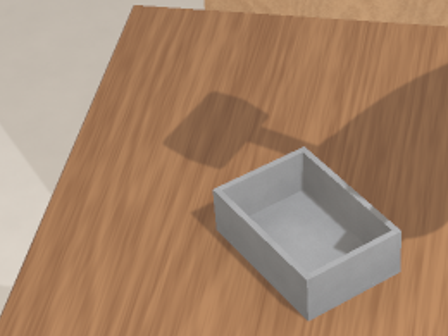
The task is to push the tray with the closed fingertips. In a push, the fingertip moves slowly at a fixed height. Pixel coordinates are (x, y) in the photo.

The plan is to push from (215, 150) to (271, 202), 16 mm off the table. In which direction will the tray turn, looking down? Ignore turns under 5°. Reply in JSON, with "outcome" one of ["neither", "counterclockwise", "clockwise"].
{"outcome": "neither"}
